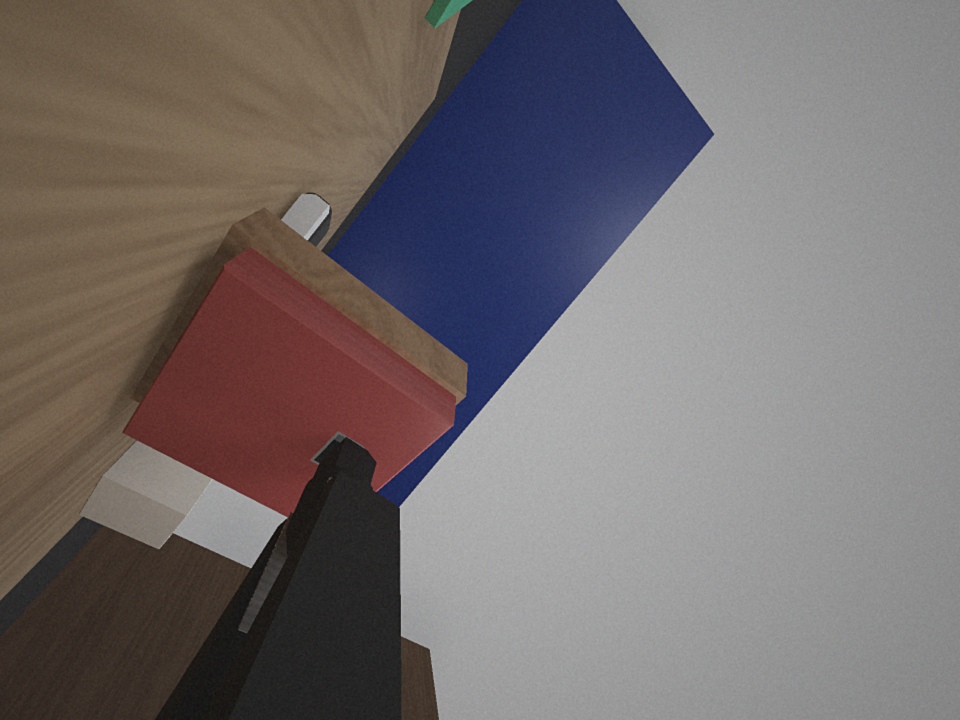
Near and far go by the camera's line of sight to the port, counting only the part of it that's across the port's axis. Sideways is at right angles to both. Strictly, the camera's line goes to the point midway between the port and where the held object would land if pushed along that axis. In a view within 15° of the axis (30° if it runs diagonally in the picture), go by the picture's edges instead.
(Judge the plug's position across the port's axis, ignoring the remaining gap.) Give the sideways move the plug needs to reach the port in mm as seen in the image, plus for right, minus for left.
-1.8 mm
